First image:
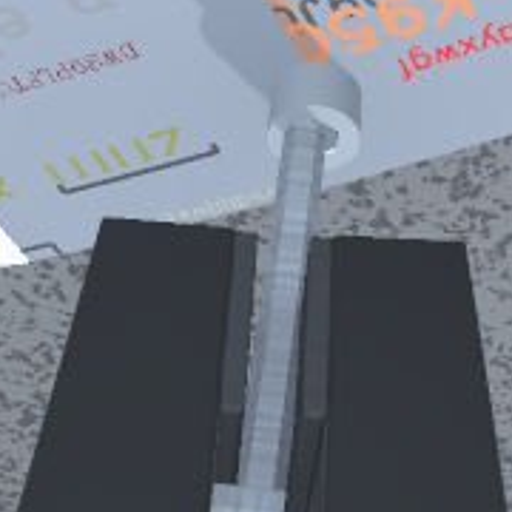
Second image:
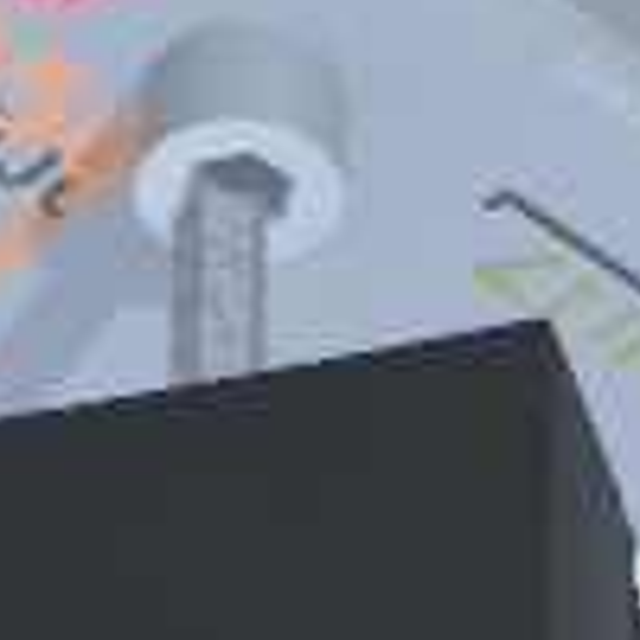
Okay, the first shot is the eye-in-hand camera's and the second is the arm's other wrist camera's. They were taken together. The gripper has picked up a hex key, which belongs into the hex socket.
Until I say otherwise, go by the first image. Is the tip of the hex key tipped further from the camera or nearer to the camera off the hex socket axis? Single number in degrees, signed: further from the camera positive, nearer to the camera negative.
-1.1
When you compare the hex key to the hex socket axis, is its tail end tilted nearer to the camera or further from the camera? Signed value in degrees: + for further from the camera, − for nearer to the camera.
1.1
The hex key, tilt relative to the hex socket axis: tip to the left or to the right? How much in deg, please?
right, 1.8 degrees
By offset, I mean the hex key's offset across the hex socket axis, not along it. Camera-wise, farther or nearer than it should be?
Nearer
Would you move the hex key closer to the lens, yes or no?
No
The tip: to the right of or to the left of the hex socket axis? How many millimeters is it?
left, 1 mm
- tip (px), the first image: (305, 131)
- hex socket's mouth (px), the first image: (313, 139)
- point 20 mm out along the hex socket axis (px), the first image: (298, 340)
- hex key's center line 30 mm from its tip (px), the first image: (263, 457)
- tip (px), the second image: (220, 215)
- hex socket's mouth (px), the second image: (239, 193)
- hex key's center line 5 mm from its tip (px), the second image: (218, 321)
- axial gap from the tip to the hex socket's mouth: 0 mm
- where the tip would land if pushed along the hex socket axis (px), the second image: (220, 211)
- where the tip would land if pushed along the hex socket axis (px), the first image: (305, 130)
